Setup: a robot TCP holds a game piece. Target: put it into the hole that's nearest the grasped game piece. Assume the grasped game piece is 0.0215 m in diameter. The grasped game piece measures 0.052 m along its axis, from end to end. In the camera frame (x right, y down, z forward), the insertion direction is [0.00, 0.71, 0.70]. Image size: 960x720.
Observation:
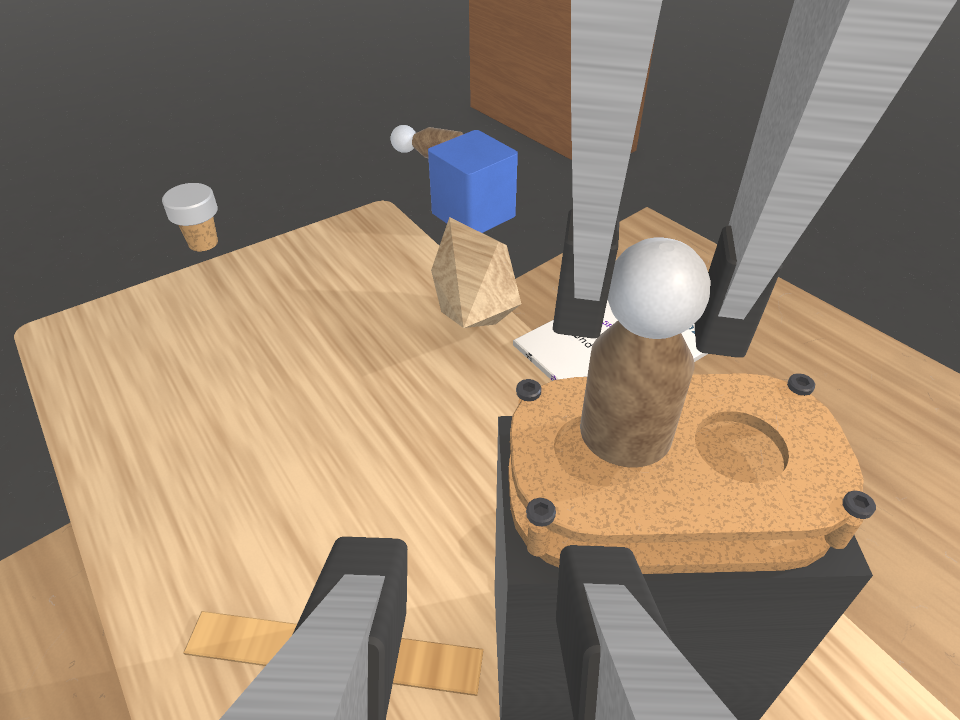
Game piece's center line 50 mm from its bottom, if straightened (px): [664, 258]
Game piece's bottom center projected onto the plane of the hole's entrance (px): [622, 446]
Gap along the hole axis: 5 mm
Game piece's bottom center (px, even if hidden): [625, 431]
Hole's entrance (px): [599, 448]
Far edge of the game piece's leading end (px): [631, 400]
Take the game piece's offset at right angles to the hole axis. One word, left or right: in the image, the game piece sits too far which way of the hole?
right
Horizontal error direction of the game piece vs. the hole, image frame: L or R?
R
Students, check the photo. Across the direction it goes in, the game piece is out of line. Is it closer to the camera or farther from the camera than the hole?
Farther
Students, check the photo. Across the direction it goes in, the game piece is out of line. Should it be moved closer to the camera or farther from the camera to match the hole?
Closer
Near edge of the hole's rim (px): [591, 484]
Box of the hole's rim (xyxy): [554, 414, 645, 486]
